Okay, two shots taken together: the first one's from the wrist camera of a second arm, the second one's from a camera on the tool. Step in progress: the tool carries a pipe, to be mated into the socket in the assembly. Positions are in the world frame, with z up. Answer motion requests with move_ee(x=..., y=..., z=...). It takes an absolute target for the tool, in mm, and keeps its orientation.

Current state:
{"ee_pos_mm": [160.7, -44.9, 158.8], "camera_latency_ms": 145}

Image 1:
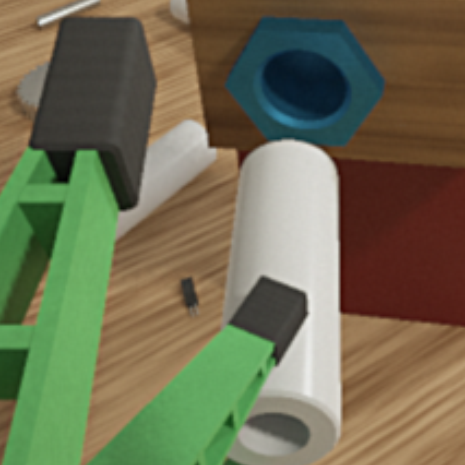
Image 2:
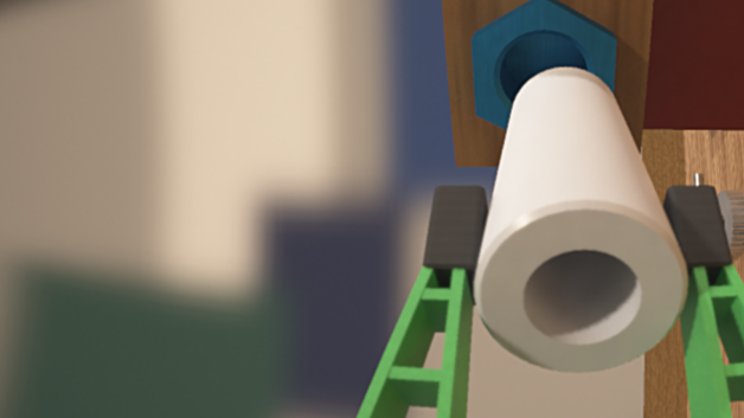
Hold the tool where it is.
move_ee(x=160.7, y=-44.9, z=158.8)
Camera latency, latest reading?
145 ms
